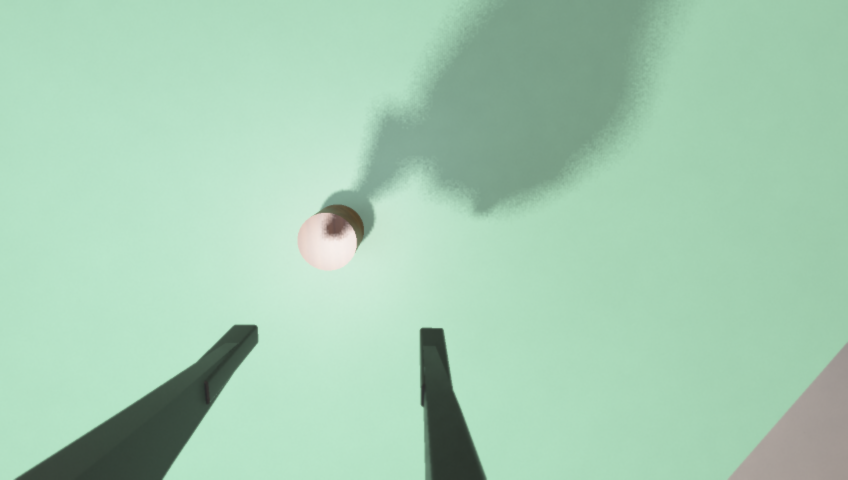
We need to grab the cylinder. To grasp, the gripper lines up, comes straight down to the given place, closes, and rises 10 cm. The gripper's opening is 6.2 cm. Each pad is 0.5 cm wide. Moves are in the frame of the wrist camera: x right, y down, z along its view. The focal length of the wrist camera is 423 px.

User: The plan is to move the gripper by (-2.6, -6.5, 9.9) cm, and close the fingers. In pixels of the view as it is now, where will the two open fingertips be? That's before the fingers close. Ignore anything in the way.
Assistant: (279, 193) and (379, 196)

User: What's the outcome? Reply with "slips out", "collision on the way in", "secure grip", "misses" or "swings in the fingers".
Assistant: misses
